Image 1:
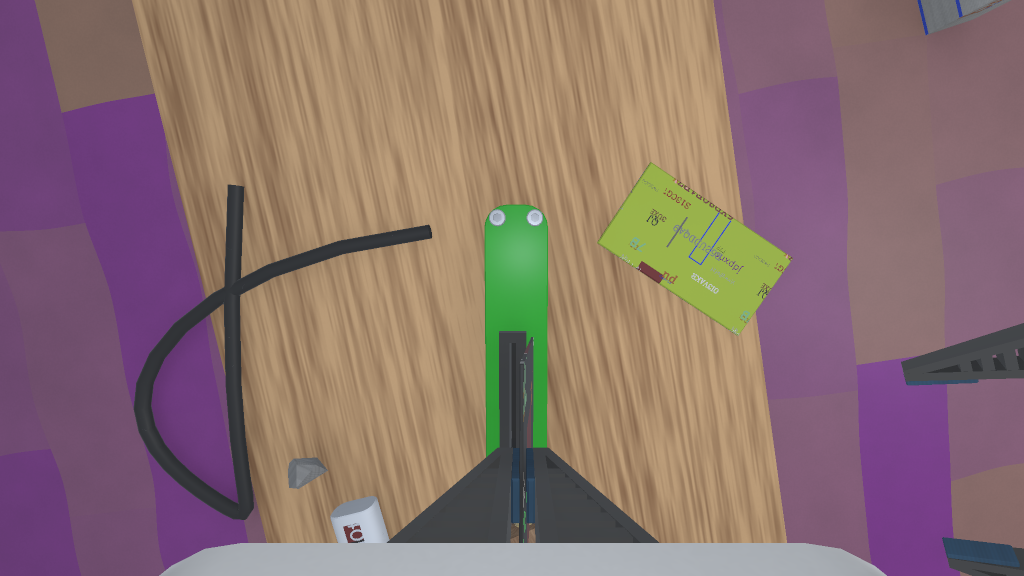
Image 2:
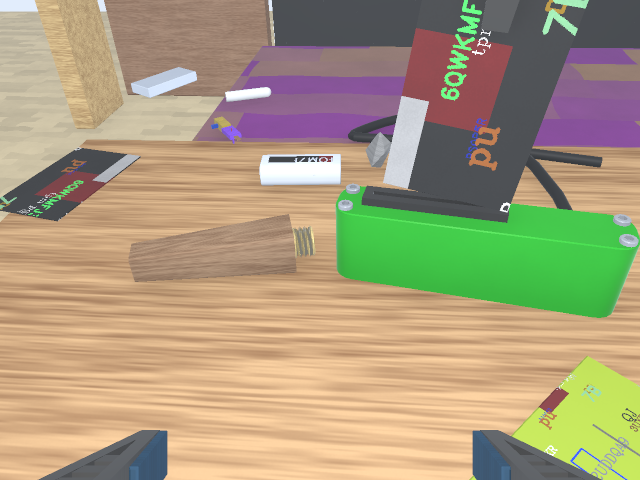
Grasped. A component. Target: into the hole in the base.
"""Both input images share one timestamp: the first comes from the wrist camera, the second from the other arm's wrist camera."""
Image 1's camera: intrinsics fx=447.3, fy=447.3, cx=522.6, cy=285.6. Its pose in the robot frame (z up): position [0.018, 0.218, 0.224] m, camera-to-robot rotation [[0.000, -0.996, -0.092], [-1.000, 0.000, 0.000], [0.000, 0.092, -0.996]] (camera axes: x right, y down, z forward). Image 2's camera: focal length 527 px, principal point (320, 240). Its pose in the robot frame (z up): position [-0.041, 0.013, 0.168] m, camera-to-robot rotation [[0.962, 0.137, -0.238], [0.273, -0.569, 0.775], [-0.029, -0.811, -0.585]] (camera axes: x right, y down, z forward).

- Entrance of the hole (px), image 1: (512, 408)
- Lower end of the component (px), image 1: (532, 404)
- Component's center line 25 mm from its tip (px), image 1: (530, 420)
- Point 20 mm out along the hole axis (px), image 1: (511, 428)
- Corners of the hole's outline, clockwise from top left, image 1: (509, 343), (516, 343), (516, 472), (509, 472)
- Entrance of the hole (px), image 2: (434, 199)
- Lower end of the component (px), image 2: (444, 197)
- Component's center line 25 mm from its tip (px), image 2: (459, 144)
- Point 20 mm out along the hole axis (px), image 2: (438, 159)
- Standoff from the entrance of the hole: 6.6 mm
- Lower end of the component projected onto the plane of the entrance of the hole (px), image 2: (442, 210)
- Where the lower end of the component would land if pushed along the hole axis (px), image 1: (531, 398)
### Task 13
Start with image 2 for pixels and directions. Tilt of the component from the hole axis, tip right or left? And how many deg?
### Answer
Left, 8 deg
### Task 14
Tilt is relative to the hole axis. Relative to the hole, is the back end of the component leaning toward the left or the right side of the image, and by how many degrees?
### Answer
Toward the right side, 8 degrees
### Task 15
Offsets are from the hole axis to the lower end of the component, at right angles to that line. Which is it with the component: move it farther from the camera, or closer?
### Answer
Move it farther from the camera, 8.1 mm.
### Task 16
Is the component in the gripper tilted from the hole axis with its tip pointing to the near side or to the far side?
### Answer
Near side
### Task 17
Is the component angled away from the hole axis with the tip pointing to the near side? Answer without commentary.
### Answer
Yes
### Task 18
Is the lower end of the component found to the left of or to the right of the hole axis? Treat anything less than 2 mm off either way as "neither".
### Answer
Right
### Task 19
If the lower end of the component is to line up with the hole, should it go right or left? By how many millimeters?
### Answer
Left, 4.1 mm
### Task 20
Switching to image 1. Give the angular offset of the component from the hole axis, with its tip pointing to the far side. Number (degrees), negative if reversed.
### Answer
8
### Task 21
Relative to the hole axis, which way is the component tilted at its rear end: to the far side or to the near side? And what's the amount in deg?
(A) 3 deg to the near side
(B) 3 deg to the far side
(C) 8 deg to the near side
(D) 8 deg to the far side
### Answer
C
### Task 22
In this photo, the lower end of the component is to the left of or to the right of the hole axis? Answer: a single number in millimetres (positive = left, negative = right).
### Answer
-7.9
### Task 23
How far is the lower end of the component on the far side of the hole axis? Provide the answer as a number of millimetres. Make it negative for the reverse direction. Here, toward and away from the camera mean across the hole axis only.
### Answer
-4.4
